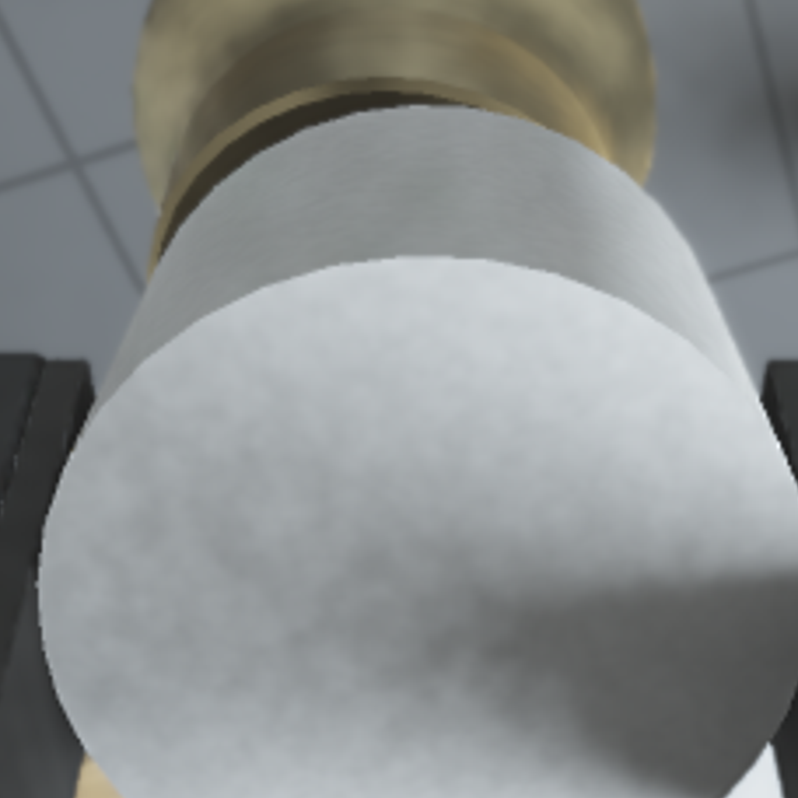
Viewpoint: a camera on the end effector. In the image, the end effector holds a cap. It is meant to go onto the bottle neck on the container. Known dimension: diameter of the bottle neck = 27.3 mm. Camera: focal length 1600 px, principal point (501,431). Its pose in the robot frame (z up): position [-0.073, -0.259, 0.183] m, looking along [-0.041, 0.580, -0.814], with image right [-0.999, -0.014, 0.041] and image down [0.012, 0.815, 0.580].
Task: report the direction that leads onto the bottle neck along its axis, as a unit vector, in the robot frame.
[0.00, 0.00, -1.00]
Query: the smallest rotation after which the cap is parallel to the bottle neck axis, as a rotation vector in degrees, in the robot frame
[-10, 0, 0]
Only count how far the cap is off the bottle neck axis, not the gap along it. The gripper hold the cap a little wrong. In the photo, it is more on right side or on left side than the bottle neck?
Right side
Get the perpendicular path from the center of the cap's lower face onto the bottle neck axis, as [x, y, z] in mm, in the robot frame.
[2.2, -0.6, 0.0]
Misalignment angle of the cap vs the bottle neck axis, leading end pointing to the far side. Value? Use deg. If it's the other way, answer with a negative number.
10
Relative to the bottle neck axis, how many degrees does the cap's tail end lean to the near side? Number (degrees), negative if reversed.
10
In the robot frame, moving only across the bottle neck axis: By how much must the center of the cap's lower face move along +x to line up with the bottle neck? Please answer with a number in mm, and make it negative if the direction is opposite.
2.2
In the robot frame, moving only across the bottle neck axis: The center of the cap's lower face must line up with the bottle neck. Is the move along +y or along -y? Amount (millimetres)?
-y, 0.6 mm
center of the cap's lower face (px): (431,395)
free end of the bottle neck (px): (391,309)
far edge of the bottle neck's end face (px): (391,493)
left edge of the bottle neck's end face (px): (156,305)
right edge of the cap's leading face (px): (723,400)
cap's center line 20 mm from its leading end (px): (430,595)
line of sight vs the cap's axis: 24°
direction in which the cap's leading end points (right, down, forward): [-0.04, -0.43, 0.90]
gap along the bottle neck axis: 7.8 mm
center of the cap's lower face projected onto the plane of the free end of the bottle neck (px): (430,318)
